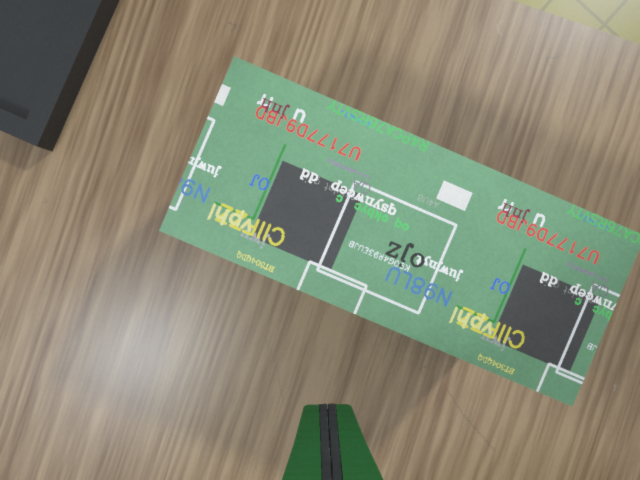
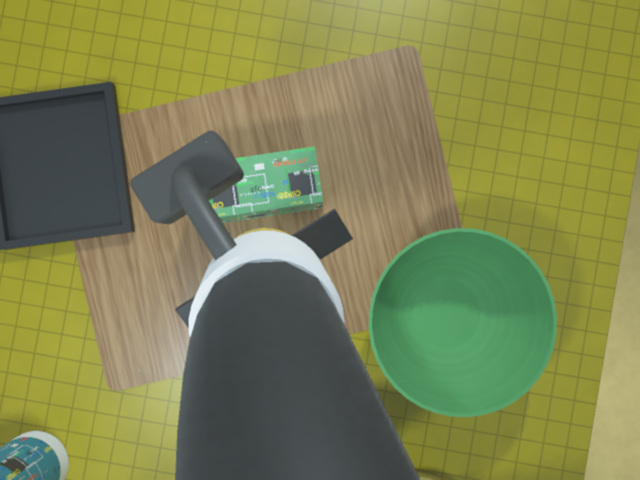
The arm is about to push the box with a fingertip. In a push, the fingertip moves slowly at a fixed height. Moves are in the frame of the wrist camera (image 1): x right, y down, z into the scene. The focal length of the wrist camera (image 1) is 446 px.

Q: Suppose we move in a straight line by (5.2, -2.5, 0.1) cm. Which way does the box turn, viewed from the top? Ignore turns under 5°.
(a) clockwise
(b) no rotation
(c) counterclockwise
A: c

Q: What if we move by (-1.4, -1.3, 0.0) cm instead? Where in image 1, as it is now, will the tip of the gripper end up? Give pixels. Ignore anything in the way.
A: (278, 363)

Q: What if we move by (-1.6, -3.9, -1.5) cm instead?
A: (262, 272)

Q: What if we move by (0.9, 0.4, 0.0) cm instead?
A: (360, 426)
